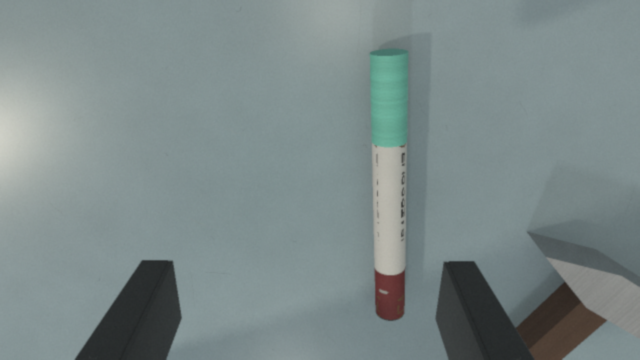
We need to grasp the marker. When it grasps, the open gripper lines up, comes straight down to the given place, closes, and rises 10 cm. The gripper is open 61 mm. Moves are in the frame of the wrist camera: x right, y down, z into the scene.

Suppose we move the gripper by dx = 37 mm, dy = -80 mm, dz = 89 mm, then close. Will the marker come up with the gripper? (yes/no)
yes

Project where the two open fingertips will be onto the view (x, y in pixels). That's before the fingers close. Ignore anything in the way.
(329, 52) and (472, 53)

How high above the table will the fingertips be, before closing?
7 mm

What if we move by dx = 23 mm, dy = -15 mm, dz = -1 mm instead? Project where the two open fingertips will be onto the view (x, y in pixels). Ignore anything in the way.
(276, 224) and (539, 225)

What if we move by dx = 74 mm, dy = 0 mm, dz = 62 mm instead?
(431, 250) and (597, 250)
